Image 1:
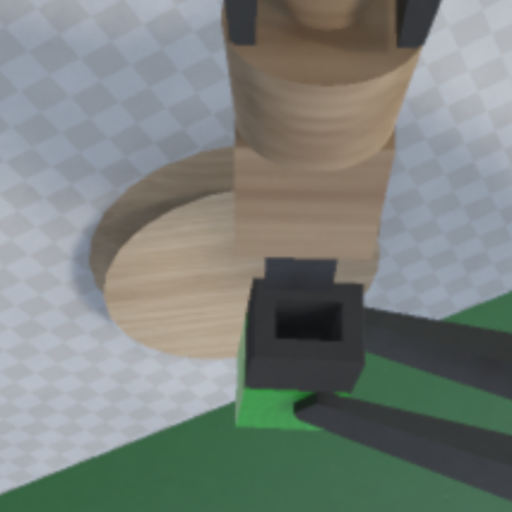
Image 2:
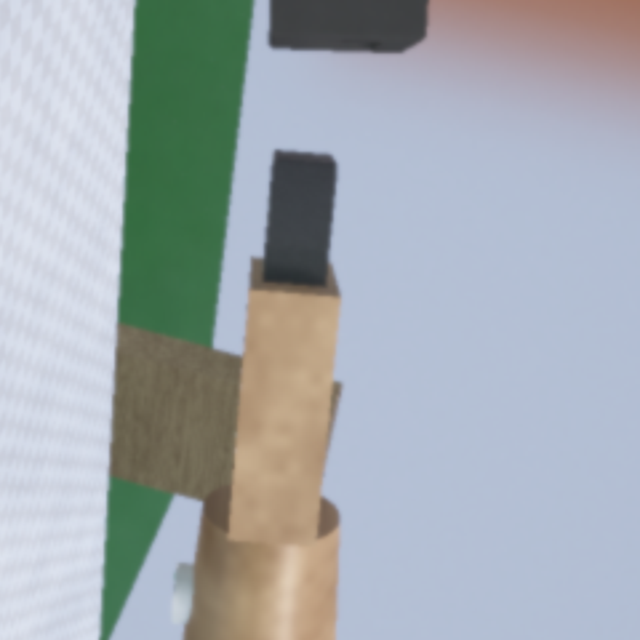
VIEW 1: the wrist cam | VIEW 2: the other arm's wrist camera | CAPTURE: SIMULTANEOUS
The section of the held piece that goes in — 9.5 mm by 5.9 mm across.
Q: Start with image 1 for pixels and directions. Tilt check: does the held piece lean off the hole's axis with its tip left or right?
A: Right
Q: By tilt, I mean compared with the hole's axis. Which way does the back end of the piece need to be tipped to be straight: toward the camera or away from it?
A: The back end needs to be tipped toward the camera.
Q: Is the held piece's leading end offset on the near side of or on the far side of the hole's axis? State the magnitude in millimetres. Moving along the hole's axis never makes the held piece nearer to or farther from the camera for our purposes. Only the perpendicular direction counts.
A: Far side, 2.0 mm
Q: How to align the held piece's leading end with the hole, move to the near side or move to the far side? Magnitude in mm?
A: Near side, 2.0 mm
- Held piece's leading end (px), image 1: [298, 272]
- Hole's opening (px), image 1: [308, 320]
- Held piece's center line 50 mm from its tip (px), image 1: [324, 28]
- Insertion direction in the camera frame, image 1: [-0.07, 0.26, 0.96]
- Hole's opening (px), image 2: [341, 45]
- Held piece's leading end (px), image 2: [304, 156]
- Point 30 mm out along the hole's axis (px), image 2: [326, 372]
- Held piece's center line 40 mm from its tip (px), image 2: [267, 551]
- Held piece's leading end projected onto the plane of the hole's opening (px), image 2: [308, 47]
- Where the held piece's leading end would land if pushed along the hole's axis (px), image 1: [289, 301]
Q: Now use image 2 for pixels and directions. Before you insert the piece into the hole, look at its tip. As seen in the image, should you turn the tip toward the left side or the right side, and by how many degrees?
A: The left side, 3 degrees
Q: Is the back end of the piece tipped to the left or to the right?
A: left
